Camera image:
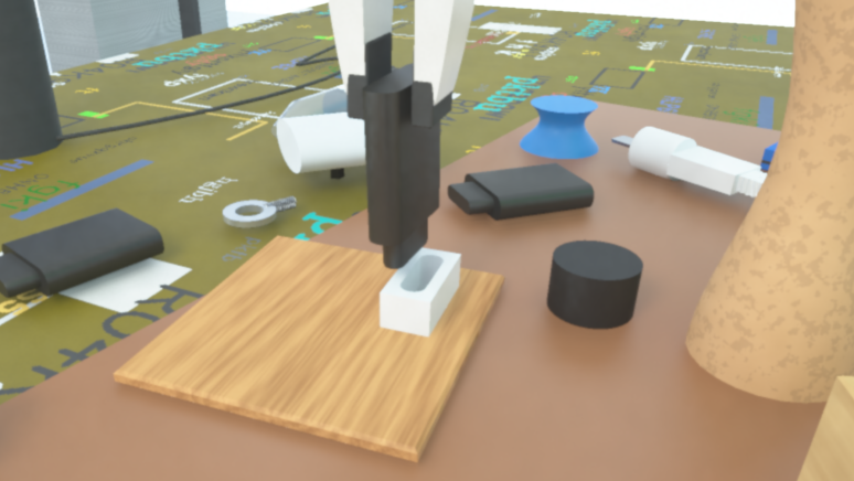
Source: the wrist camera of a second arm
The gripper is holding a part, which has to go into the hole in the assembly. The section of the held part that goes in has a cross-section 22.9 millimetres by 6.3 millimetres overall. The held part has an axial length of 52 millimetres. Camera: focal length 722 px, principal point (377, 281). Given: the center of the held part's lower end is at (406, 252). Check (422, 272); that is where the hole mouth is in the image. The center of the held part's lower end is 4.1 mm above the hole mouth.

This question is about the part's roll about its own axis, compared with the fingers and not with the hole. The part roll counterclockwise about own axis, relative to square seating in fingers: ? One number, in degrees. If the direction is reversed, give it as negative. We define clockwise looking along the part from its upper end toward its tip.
-6
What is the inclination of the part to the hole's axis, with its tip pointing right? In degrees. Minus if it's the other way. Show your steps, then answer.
Tip at (406, 252)
50 mm back along its center line: (403, 83)
If it were straight, that would be at (410, 82)
The difference has a component of 6.4 px left
At about 3.81 px/mm, that's 6.4 / 3.81 = 1.7 mm
Its upper end leans asin(1.7 / 50) = 2° that way, so its tip points right
=> +2
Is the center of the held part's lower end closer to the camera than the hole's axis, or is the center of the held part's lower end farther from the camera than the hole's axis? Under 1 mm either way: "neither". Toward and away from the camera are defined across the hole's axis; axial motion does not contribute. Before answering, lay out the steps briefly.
Tip at (406, 252), hole at (422, 272)
Gap along the axis ≈ 4.1 mm
Pushed straight in, it lands at (405, 265)
Its miss has a component of 7.1 px farther from the camera
Scale that way ≈ 1.58 px/mm
Offset = 7.1 / 1.58 = 4.5 mm
=> farther
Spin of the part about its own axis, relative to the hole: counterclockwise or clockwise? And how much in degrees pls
clockwise, 6°
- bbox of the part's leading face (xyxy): [384, 237, 426, 269]
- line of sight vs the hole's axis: 62°
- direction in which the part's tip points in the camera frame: [0.03, 0.87, 0.49]
